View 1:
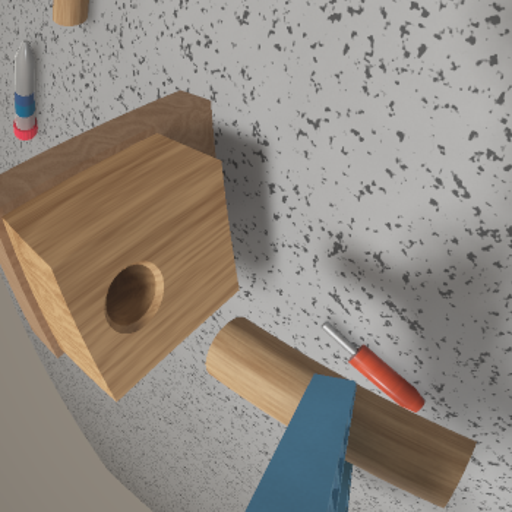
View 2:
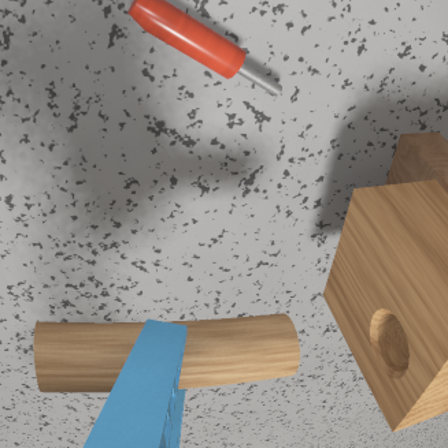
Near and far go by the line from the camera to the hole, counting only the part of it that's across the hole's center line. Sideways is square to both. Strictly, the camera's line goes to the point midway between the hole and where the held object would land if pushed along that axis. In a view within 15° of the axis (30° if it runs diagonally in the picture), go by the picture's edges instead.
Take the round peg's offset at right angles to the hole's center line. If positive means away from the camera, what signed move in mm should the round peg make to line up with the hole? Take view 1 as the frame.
-6.0 mm

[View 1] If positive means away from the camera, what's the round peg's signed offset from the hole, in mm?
+6.0 mm

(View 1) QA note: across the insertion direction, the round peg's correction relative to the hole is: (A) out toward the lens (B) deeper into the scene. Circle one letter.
A

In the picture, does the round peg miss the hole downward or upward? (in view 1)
It misses upward in the picture.

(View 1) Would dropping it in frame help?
Yes

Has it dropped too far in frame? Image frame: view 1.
No

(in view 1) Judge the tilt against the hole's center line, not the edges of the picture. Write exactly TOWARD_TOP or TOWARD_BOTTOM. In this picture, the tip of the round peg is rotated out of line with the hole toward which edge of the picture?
TOWARD_TOP

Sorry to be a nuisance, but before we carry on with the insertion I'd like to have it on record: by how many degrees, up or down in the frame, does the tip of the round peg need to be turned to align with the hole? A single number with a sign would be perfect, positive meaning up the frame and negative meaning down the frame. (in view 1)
-3°

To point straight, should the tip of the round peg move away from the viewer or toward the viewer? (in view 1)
away

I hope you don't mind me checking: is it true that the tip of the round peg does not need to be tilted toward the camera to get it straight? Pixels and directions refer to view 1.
Yes

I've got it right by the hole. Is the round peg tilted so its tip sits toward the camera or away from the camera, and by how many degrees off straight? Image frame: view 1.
Tip toward the camera, 5°
